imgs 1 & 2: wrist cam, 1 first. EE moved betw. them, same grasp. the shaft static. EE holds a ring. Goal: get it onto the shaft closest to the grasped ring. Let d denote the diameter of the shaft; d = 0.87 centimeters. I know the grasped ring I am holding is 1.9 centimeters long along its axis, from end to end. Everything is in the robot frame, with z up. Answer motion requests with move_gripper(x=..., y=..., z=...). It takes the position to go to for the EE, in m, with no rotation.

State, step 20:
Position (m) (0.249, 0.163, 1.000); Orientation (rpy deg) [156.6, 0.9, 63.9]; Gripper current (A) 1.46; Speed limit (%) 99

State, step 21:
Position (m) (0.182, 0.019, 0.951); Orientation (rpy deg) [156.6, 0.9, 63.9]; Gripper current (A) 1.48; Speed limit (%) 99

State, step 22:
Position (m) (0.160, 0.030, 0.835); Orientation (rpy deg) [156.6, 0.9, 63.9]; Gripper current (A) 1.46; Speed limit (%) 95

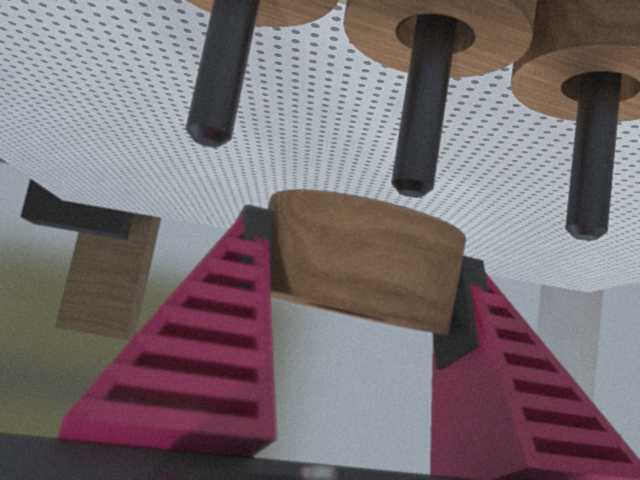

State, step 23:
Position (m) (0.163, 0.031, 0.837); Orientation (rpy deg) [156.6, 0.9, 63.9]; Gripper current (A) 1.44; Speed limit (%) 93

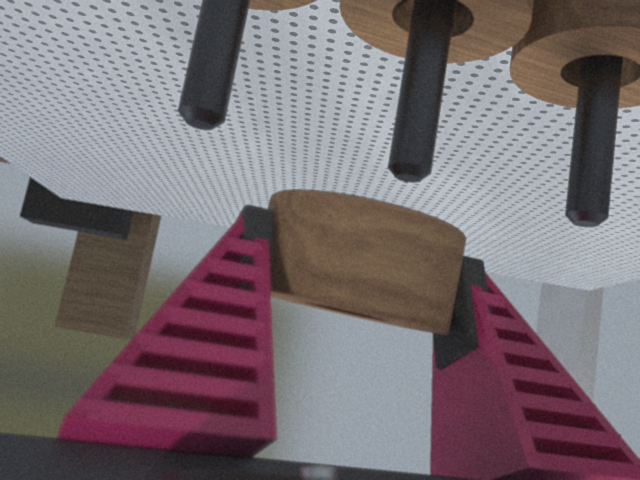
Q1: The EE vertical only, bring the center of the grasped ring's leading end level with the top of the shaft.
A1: move_gripper(x=0.163, y=0.031, z=0.828)
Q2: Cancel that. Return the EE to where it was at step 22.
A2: move_gripper(x=0.160, y=0.030, z=0.835)
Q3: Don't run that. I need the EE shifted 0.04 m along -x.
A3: move_gripper(x=0.123, y=0.031, z=0.837)
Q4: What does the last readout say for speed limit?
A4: 93%
